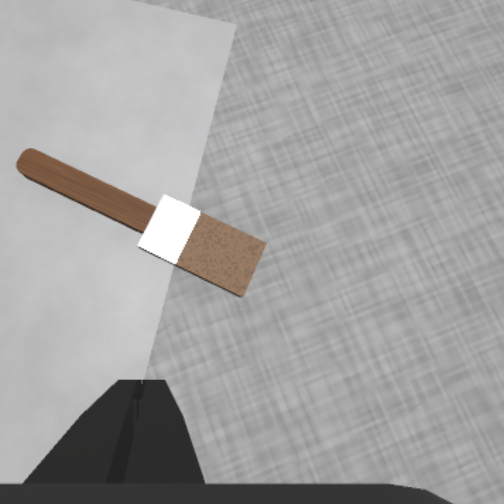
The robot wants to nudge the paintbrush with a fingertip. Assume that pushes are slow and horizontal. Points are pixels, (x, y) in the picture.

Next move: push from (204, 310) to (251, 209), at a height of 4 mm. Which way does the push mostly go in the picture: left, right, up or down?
up

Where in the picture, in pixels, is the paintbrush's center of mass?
(151, 221)

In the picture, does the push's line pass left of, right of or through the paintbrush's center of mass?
Right of it

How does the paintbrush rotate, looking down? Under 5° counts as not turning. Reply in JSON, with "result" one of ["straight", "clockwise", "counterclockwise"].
{"result": "counterclockwise"}
